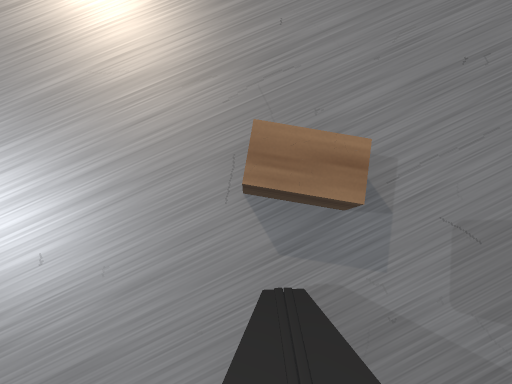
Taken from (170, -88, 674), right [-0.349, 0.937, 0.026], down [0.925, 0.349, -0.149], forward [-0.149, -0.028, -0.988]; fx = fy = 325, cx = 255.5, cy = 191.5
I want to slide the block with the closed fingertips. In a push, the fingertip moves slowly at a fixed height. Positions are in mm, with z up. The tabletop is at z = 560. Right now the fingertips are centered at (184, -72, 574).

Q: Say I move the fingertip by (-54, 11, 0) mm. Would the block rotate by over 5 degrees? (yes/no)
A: yes
